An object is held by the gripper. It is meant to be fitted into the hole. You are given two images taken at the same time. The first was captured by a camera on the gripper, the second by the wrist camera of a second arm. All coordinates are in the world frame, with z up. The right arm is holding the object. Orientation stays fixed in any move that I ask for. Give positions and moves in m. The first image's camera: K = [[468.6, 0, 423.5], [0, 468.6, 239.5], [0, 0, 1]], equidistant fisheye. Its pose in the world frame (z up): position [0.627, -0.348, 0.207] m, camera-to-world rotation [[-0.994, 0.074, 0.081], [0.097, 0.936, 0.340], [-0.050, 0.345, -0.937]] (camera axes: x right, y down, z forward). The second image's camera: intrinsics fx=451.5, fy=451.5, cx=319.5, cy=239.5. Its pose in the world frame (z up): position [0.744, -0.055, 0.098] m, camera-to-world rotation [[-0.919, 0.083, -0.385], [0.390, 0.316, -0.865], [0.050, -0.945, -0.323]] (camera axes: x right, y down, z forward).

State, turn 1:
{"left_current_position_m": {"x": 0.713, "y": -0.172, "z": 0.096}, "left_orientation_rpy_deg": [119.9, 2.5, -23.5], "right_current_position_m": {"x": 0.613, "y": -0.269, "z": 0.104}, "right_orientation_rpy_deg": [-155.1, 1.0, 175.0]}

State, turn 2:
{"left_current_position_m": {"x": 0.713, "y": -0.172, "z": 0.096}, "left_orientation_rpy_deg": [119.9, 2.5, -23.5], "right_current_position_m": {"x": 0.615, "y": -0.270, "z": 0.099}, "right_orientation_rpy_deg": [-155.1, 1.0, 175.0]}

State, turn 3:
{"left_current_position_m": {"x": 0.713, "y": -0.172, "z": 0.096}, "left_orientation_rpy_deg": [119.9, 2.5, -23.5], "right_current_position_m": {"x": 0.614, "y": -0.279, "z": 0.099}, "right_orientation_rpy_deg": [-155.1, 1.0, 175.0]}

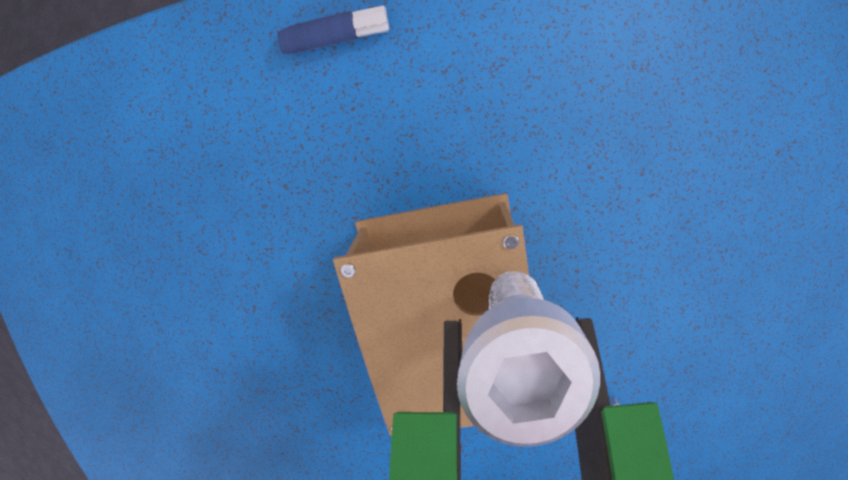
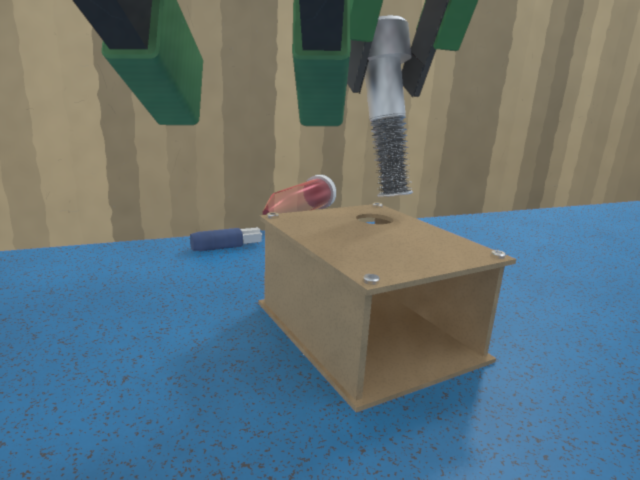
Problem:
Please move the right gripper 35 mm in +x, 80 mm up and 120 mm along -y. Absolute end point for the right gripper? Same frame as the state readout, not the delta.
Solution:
{"x": 0.649, "y": -0.399, "z": 0.179}
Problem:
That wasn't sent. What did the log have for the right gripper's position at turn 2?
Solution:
{"x": 0.615, "y": -0.270, "z": 0.099}
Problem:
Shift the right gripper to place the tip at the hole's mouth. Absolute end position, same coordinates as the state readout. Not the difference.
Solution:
{"x": 0.628, "y": -0.275, "z": 0.088}
